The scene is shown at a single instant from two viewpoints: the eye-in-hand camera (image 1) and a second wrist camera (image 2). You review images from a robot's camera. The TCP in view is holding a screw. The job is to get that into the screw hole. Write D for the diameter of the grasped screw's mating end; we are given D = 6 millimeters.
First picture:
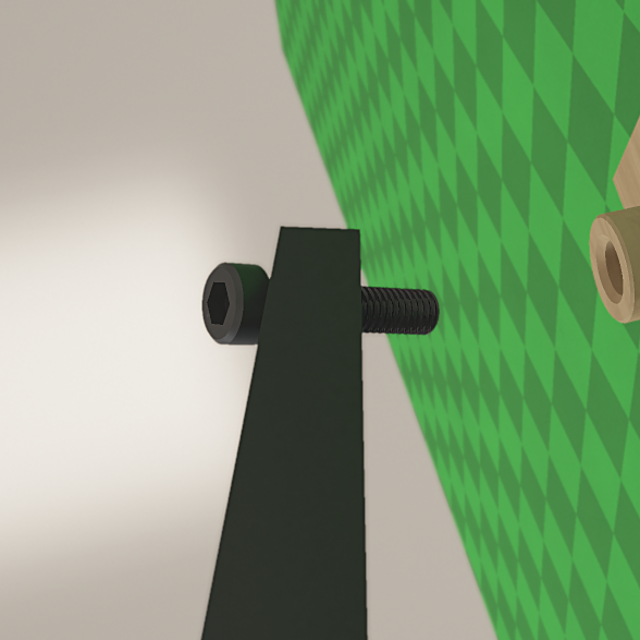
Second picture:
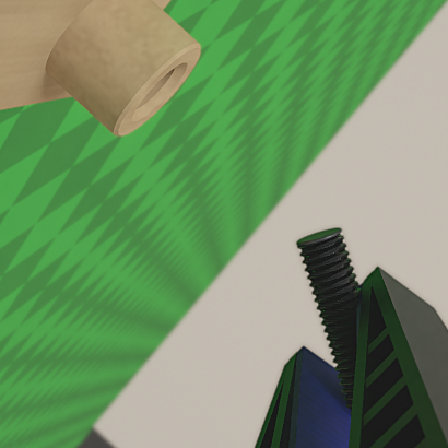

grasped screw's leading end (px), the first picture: [426, 312]
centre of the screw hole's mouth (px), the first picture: [609, 269]
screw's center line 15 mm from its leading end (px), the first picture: [326, 308]
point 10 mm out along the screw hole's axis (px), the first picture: [537, 285]
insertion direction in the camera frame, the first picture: [0.96, -0.22, 0.19]
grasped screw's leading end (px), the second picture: [318, 234]
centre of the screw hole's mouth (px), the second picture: [160, 92]
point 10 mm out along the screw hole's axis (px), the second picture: [222, 150]
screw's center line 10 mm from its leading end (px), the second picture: [343, 314]
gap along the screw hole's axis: 25.0 mm
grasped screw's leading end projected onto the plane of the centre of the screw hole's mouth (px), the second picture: [161, 90]
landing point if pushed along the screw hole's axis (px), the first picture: [608, 270]
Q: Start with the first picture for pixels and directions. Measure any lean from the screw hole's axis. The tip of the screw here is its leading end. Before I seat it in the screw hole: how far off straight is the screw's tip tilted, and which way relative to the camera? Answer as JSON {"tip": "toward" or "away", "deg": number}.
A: {"tip": "away", "deg": 29}
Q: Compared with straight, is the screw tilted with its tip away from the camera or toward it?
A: It's tilted with its tip away from the camera.
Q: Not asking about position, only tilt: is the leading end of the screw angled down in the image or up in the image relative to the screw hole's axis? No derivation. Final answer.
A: down
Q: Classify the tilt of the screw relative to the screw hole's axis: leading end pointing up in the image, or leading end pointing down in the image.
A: down
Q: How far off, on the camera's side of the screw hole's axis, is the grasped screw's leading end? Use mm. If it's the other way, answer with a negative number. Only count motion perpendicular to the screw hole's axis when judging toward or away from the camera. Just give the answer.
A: -0.3
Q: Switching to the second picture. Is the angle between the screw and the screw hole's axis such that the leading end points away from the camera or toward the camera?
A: toward
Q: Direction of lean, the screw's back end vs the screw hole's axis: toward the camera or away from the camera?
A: away
